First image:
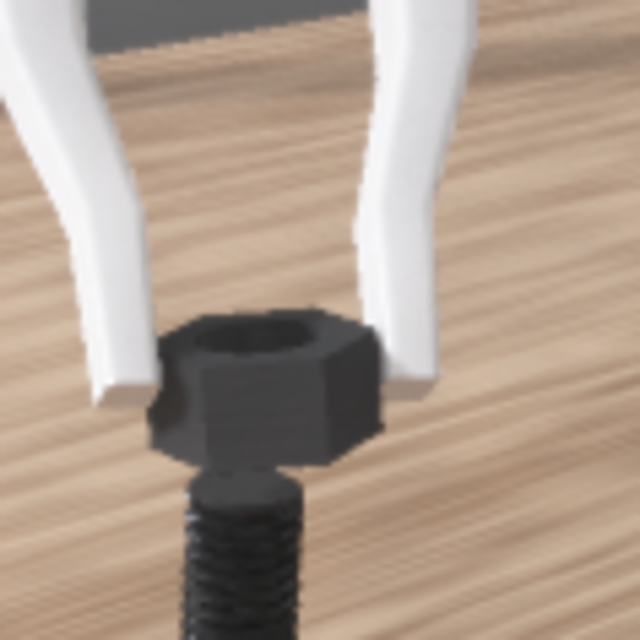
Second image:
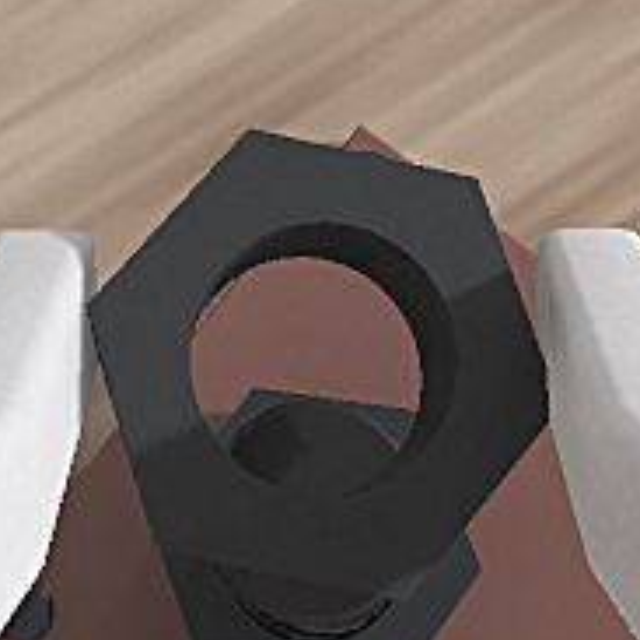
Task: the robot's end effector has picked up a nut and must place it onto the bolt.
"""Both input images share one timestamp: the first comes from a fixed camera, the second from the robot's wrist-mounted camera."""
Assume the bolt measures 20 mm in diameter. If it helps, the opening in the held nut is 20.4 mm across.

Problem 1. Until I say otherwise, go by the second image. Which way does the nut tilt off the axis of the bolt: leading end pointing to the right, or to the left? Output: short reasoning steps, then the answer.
Leading end at x=303, y=377
10 mm back along its center line: x=315, y=365
If it were straight, that would be at x=302, y=355
The difference has a component of 13.3 px to the right
At about 12.52 px/mm, that's 13.3 / 12.52 = 1.1 mm
Its top leans asin(1.1 / 10) = 6° that way, so its leading end points to the left
So: Left
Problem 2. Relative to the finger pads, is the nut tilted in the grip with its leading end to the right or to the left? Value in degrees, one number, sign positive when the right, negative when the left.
-6
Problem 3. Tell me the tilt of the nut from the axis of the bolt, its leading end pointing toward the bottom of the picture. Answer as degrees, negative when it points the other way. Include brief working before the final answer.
Leading end at x=303, y=377
10 mm back along its center line: x=315, y=365
If it were straight, that would be at x=302, y=355
The difference has a component of 10.1 px toward the bottom of the picture
At about 12.64 px/mm, that's 10.1 / 12.64 = 0.8 mm
Its top leans asin(0.8 / 10) = 5° that way, so its leading end points toward the top of the picture
So: -5
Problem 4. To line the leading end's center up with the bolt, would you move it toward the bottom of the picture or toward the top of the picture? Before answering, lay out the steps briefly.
Leading end at x=303, y=377, bolt at x=314, y=509
Gap along the axis ≈ 11.1 mm
Pushed straight on, it lands at x=304, y=398
Its miss has a component of 111.4 px toward the top of the picture
Scale that way ≈ 11.4 px/mm
Offset = 111.4 / 11.4 = 9.8 mm
So: Down
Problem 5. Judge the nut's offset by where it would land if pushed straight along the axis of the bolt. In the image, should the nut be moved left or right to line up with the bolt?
Right
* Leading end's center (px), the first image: x=267, y=441
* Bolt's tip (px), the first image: x=245, y=485
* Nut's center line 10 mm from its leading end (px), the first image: x=262, y=379
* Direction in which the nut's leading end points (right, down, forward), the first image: [0.06, 0.94, 0.34]
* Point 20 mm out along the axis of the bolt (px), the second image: x=313, y=483
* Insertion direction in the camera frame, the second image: [0.00, 0.37, 0.93]
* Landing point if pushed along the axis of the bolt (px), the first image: x=264, y=506
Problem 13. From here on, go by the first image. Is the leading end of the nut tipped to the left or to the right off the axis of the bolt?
Right
